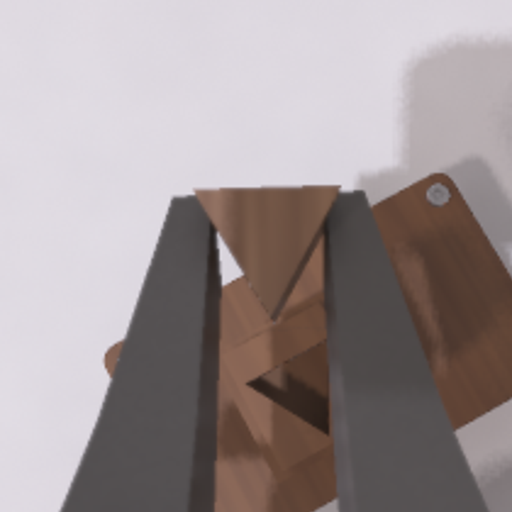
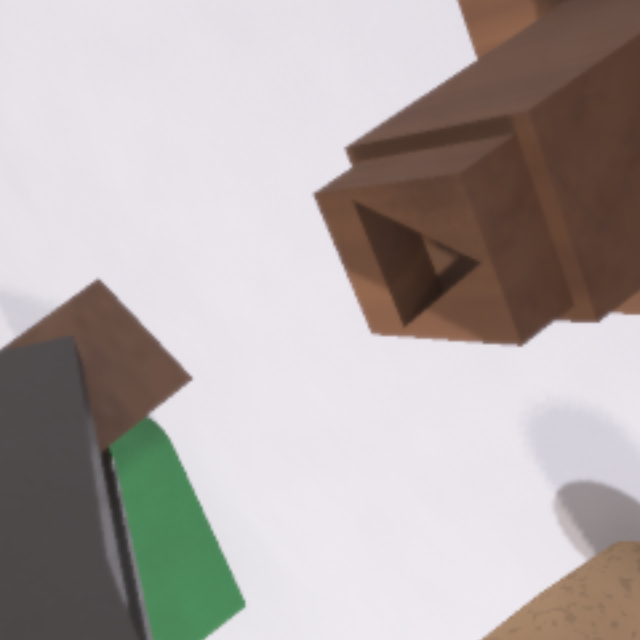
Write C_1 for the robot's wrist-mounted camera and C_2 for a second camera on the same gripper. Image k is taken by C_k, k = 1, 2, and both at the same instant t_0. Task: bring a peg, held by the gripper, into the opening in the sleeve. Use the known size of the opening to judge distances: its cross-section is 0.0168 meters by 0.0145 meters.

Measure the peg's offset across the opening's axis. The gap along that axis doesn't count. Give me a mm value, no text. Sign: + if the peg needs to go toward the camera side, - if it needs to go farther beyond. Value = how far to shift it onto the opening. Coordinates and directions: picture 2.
14.7

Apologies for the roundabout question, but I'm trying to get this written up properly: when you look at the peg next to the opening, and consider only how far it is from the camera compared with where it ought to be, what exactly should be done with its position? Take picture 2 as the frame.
Move it closer to the camera

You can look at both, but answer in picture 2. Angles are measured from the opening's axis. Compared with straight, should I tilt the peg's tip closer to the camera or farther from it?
Closer to the camera.

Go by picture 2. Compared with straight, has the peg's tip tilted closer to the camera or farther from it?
Farther from the camera.

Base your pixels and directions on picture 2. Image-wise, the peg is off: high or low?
High

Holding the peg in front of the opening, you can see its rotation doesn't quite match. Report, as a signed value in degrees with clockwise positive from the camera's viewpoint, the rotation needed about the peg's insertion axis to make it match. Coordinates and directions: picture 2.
-27 degrees

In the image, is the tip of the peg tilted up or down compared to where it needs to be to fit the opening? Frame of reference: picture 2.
up
